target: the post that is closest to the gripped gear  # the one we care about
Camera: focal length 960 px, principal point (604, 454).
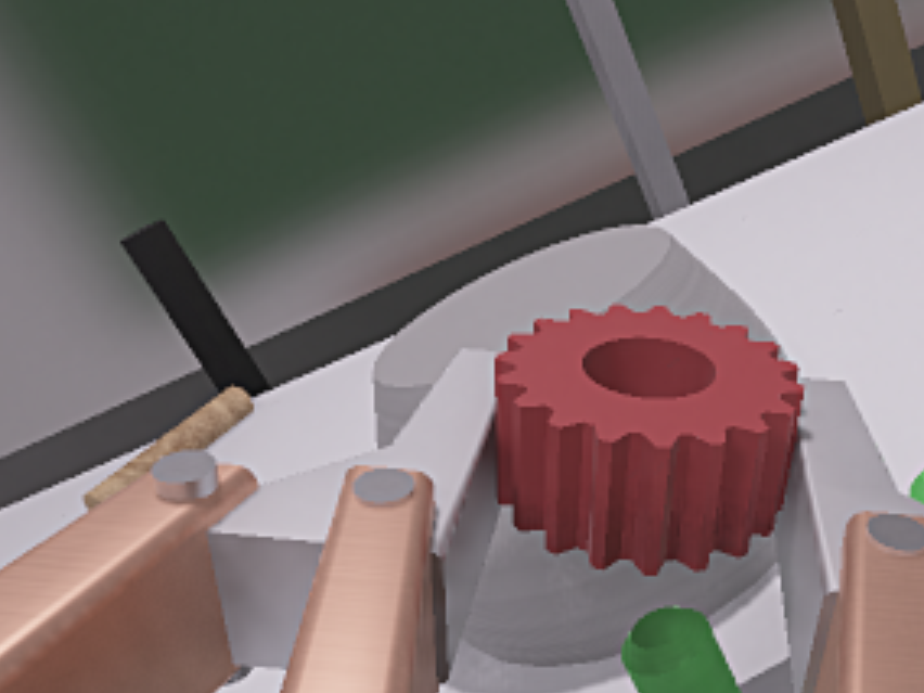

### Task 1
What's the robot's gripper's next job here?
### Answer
Tilt the gripped gear's top 24° to the left and 10° further from the camera, pivoting on its lower end. Shift the gripped gear 4.6 mm to the left and 1.7 mm further from the camera. Then push it straight on.
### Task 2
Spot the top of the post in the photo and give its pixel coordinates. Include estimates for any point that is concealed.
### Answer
(658, 627)
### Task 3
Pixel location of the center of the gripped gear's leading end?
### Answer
(638, 484)
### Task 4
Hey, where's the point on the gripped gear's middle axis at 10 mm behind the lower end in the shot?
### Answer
(646, 395)
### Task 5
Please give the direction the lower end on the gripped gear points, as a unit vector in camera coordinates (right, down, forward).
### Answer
[-0.05, 0.85, 0.53]
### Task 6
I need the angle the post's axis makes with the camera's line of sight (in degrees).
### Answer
54°
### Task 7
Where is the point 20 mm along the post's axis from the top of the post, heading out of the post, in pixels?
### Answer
(584, 478)
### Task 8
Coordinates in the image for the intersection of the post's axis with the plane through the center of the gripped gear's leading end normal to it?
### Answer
(594, 497)
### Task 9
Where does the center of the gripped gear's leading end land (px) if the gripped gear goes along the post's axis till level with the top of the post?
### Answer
(700, 617)
